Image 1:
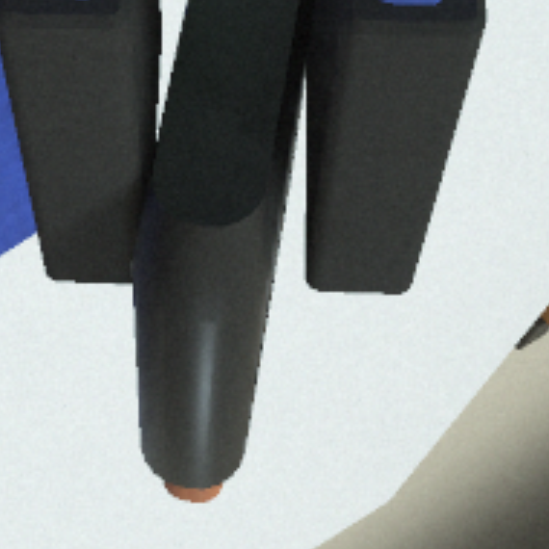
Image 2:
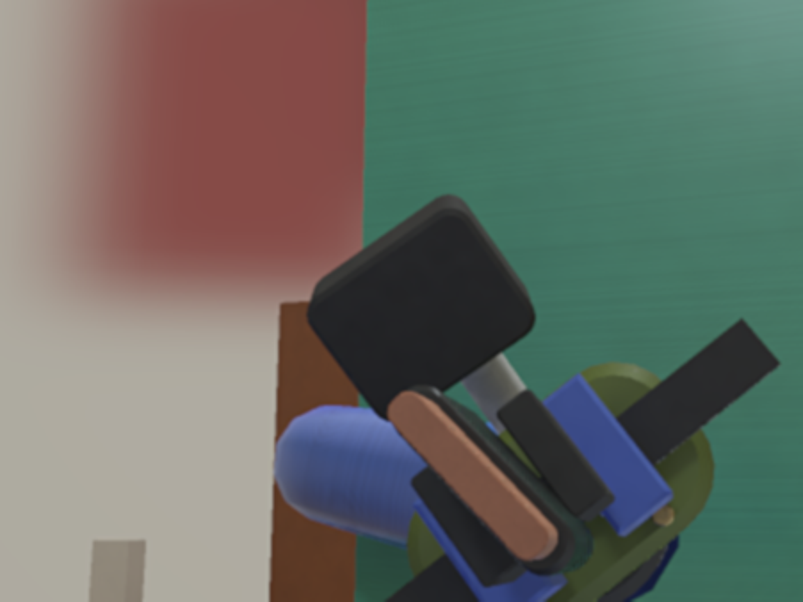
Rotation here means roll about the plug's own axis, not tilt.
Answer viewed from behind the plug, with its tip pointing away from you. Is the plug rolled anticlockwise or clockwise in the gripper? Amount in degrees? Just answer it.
Clockwise, 8 degrees
